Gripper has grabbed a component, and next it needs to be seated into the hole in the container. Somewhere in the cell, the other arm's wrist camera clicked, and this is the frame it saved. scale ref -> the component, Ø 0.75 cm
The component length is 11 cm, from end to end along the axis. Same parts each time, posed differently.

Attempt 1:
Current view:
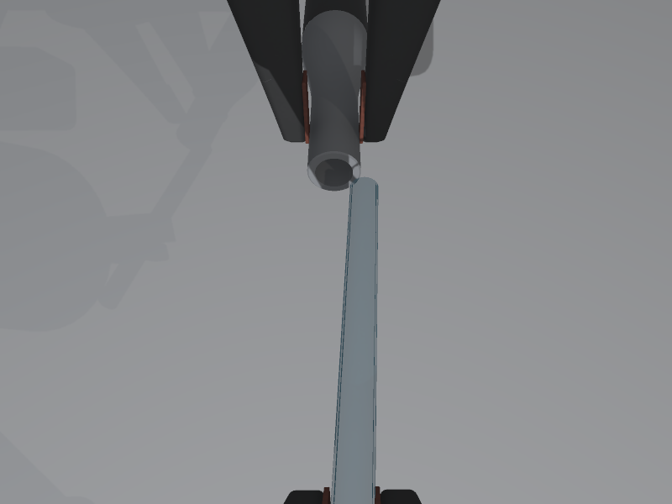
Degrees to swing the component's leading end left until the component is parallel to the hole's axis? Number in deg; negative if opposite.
3
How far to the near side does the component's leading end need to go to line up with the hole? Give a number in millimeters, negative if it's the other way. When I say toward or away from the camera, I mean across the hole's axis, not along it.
0
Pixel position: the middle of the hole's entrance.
(334, 173)
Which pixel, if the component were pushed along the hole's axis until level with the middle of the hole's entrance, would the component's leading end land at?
(363, 171)
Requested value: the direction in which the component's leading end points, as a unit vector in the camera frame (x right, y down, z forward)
[0.06, -0.81, 0.59]

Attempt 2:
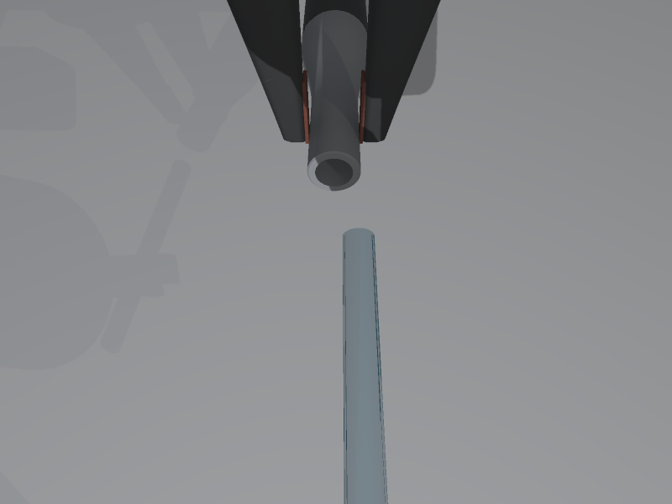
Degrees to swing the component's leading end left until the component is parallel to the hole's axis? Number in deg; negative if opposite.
0
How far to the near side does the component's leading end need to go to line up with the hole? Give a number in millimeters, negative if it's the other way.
-3
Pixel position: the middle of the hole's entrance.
(334, 173)
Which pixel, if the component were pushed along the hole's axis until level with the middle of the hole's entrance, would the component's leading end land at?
(355, 163)
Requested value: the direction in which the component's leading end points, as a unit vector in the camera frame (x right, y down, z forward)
[0.00, -0.86, 0.51]

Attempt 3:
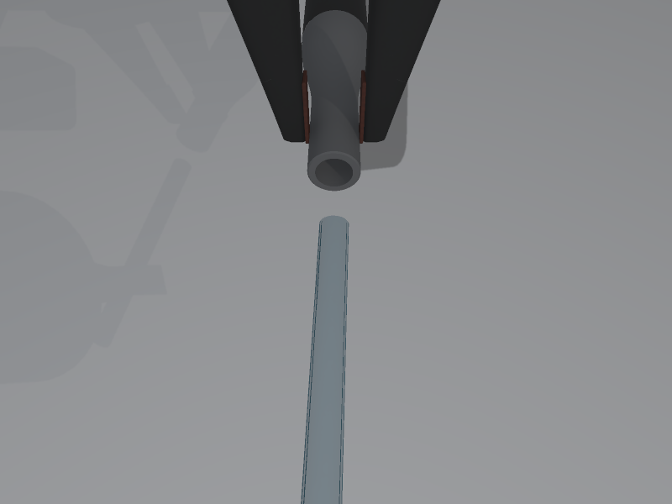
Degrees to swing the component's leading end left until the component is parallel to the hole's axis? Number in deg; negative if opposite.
2
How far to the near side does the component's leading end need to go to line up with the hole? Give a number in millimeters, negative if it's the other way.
2
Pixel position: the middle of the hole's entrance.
(334, 173)
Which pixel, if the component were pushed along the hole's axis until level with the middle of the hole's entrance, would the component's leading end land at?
(334, 177)
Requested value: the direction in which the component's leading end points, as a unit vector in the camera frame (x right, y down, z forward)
[0.03, -0.85, 0.52]
